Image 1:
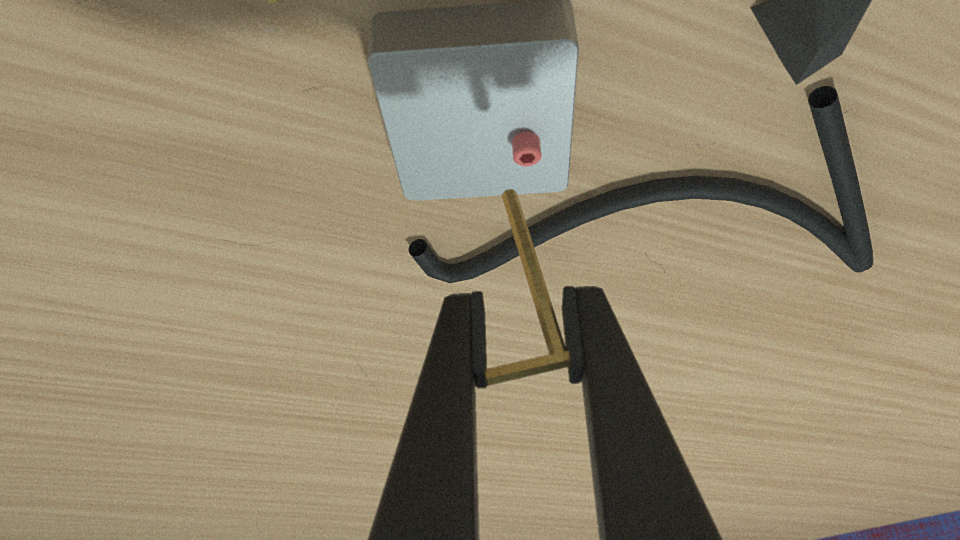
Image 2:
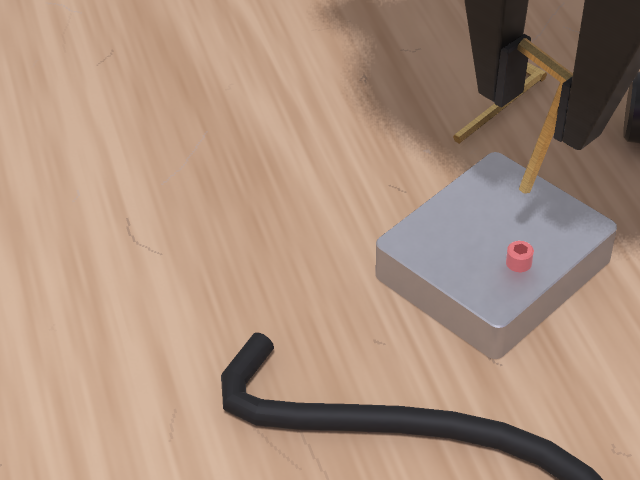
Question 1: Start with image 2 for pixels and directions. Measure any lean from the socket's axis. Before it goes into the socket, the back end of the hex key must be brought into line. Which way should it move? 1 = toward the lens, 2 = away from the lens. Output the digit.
2

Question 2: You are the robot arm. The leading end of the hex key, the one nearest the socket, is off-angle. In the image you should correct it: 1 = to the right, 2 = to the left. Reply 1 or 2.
1

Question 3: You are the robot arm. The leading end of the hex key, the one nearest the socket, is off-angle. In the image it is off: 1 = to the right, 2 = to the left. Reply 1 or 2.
2

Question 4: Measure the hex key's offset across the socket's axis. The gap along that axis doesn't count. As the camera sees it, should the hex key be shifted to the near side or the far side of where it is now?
the near side

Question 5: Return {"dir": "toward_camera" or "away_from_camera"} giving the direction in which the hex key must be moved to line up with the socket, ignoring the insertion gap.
{"dir": "toward_camera"}

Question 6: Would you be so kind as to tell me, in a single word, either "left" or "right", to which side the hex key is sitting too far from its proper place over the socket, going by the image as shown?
left

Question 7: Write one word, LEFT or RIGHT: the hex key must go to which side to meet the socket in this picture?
RIGHT
